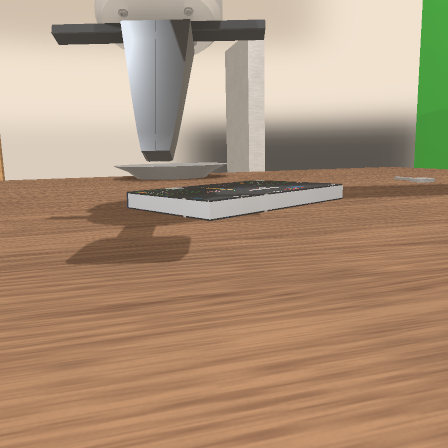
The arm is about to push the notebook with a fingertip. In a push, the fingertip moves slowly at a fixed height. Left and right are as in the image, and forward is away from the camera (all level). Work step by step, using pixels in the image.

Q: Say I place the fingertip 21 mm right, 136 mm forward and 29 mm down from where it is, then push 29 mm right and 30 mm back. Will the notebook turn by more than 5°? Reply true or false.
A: Center of mass: (239, 195)
Path: (209, 189) to (245, 192)
Looking along the push, its line passes 24 mm left of the center of mass.
Pushing on the left turns it clockwise.
Answer: true
